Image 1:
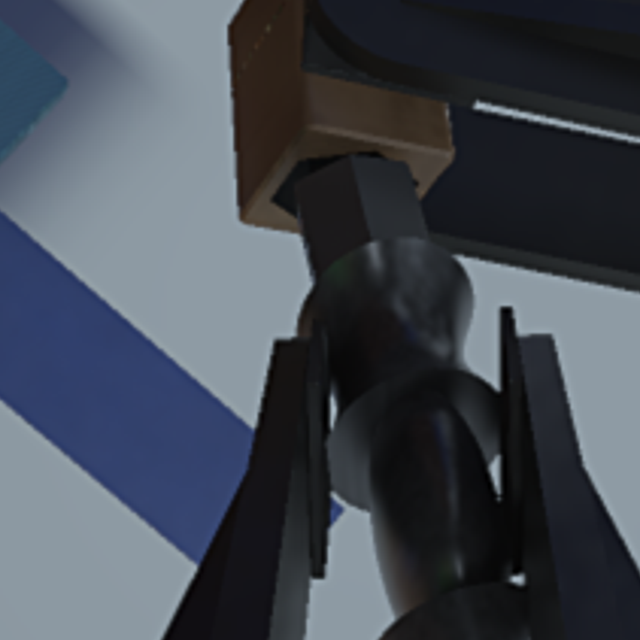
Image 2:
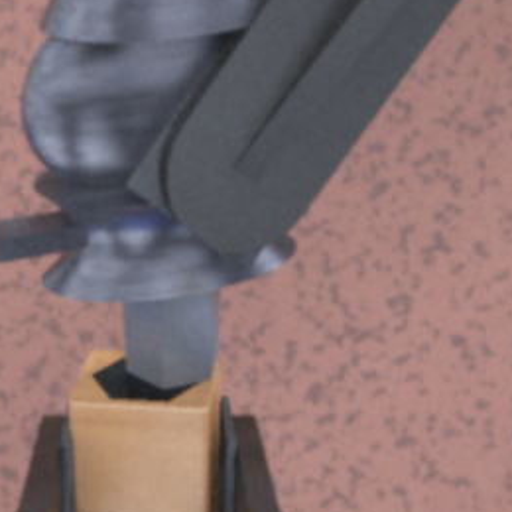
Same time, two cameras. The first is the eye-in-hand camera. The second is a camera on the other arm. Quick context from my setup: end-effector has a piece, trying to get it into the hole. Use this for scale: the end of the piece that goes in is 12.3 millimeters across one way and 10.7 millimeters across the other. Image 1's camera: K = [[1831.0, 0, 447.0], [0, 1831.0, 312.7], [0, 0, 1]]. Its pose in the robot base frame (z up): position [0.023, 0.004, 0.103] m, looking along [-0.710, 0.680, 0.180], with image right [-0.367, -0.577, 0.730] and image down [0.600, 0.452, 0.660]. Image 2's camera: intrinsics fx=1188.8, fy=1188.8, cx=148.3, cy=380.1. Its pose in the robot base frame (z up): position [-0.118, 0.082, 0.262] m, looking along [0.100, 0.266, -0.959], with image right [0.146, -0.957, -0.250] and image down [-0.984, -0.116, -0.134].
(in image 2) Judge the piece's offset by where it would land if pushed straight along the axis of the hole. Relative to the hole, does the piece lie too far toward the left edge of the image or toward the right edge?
It lies too far toward the right edge.
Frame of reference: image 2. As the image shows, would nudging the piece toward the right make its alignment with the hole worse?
Yes
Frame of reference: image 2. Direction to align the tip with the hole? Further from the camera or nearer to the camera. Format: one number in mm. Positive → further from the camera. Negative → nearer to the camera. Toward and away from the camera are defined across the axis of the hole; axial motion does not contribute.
-0.4
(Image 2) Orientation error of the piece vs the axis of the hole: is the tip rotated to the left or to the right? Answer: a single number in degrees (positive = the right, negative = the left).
0
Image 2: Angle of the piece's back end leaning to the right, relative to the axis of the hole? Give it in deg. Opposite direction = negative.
0
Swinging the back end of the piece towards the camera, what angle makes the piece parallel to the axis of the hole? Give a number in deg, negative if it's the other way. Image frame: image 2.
-8
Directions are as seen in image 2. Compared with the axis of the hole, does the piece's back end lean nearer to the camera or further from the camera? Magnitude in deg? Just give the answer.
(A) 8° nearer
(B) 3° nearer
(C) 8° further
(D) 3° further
A
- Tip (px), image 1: (351, 188)
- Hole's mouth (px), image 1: (344, 191)
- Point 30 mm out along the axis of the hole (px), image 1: (371, 482)
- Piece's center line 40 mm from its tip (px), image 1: (452, 595)
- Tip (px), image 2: (173, 362)
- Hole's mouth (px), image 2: (146, 377)
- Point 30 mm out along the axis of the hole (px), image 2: (141, 142)
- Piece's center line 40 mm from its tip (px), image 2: (168, 49)
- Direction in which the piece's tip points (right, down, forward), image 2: [0.02, 0.82, 0.57]
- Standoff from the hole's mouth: 1.8 mm
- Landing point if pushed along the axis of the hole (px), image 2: (173, 375)
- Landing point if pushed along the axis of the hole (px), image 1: (350, 171)
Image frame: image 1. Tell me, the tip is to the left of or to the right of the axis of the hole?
Right
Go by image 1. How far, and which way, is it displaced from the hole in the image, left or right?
0.7 mm right
